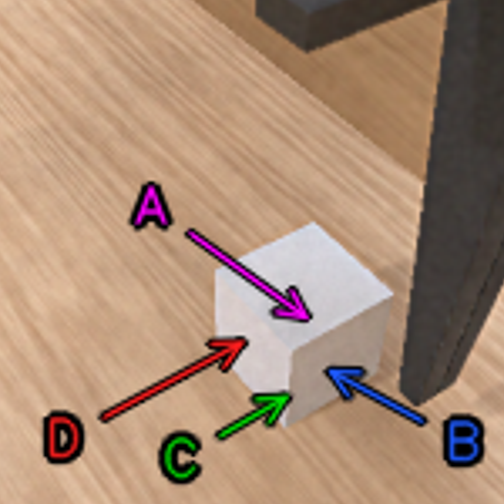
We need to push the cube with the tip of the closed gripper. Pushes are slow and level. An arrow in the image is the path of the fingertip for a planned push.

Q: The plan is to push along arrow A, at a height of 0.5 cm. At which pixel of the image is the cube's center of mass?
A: (299, 324)

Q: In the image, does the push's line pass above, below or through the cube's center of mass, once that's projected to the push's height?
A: Above it

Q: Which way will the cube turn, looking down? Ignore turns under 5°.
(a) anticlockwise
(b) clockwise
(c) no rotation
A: b
